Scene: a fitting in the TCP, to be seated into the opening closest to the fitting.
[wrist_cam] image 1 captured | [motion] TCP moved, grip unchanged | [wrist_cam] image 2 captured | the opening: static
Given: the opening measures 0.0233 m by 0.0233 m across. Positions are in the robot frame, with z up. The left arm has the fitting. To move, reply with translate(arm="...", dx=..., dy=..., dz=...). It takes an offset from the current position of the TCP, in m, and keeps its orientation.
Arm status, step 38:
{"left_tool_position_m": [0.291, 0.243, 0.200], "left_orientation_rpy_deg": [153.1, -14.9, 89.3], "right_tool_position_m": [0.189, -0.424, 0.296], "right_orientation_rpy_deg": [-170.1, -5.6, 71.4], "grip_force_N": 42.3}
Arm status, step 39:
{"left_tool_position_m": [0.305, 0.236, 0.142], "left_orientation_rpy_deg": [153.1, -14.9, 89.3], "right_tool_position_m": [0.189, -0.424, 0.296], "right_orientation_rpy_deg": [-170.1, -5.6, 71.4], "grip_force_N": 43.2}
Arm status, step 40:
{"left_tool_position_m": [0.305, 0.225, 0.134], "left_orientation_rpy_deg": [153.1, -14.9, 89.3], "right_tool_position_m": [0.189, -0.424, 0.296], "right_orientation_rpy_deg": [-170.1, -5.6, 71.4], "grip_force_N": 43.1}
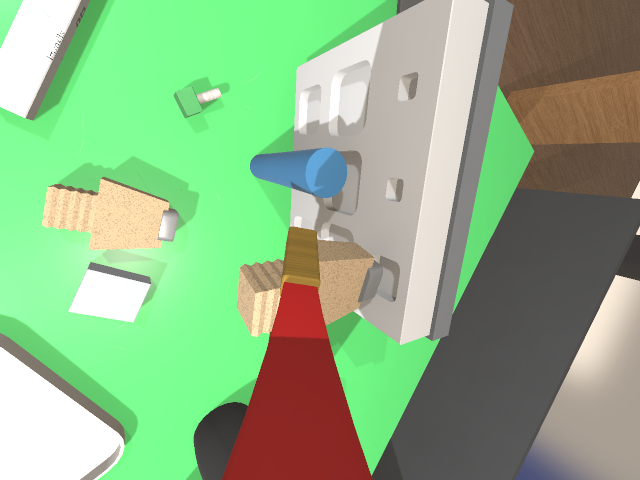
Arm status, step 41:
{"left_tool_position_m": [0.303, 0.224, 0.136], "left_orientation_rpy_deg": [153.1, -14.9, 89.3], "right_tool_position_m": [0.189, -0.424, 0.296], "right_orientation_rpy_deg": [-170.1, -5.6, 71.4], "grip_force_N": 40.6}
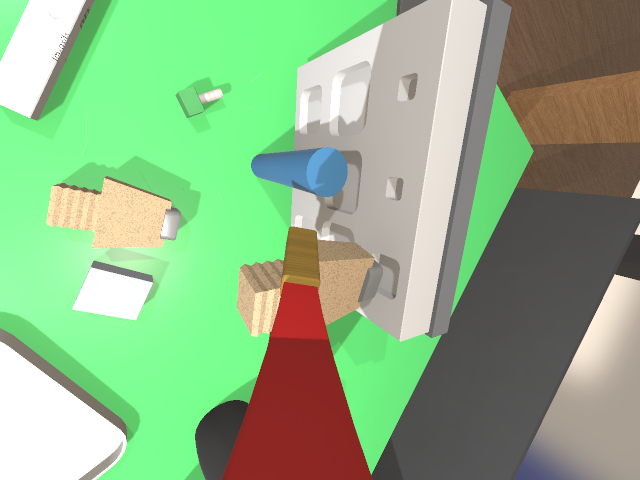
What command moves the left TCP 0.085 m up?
translate(arm="left", dx=0.000, dy=0.000, dz=0.085)
